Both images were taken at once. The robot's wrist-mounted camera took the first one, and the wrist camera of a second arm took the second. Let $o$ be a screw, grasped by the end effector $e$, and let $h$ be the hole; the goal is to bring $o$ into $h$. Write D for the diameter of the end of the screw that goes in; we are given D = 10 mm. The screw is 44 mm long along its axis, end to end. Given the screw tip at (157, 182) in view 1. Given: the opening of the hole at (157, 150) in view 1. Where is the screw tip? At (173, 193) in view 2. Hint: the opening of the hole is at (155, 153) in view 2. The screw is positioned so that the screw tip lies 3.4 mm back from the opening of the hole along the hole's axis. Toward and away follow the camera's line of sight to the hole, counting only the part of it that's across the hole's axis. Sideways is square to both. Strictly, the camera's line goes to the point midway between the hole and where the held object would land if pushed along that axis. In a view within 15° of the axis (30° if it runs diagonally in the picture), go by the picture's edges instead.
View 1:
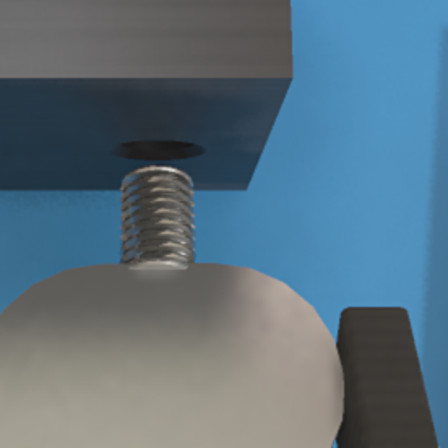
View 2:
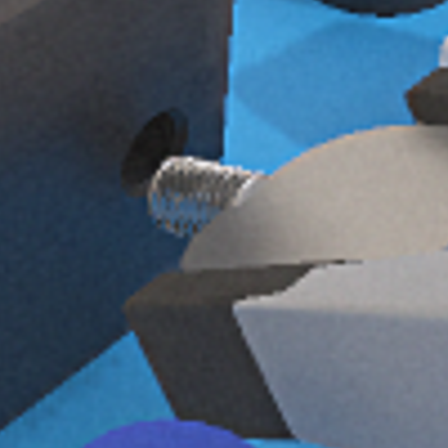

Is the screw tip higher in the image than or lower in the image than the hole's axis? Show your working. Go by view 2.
Tip at (173, 193), hole at (155, 153)
Gap along the axis ≈ 3.4 mm
Pushed straight in, it lands at (153, 180)
Its miss has a component of 23.4 px toward the bottom of the picture
Scale that way ≈ 7.86 px/mm
Offset = 23.4 / 7.86 = 3.0 mm
So: Lower
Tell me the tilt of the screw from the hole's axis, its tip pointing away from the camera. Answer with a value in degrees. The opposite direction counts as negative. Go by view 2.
16
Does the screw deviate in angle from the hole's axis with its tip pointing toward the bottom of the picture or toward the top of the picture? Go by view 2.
Down
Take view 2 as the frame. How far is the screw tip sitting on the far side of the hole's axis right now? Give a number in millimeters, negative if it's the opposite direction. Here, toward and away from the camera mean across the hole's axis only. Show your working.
View 2: tip at (173, 193), hole at (155, 153)
View 1: tip at (157, 182), hole at (157, 150)
Let g be the gap along the axis, d the offset away from view 2's camera, and s the offset downward in view 2
s ≈ 3.0 mm
In view 2 it looks 4.6 mm out along the axis: 0.87 g + 0.49 d = 4.6
In view 1 it looks 0.0 mm across the axis (right is positive): 0.66 d - 0.76 s = 0.0
Solving: g = 3.3 mm, d = 3.5 mm
So: 3.5
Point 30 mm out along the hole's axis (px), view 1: (157, 386)
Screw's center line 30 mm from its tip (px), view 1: (159, 398)
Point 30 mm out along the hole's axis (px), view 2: (343, 271)
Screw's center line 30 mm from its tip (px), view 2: (359, 238)
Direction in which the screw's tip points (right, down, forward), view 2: [-0.66, -0.09, 0.74]
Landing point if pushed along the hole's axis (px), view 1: (157, 157)
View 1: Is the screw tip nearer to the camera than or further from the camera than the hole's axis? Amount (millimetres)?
Further, 4.5 mm
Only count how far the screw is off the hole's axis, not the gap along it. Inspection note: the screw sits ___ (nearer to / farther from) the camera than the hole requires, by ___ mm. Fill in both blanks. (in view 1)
Farther from, 4.5 mm
